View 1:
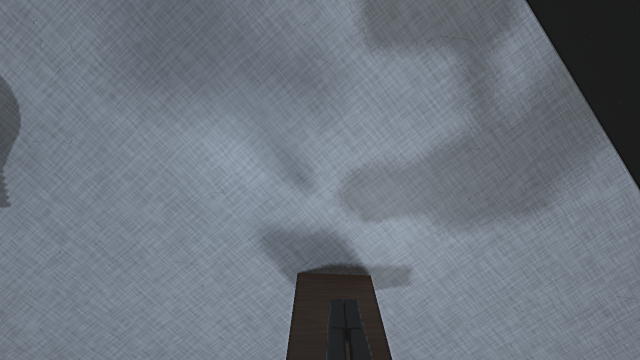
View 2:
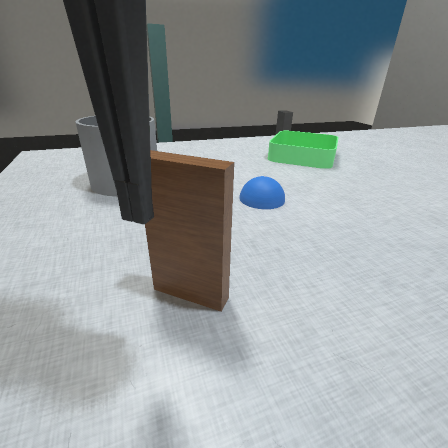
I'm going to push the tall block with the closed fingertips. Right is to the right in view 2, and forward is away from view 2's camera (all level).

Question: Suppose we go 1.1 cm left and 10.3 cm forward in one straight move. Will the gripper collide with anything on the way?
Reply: Yes
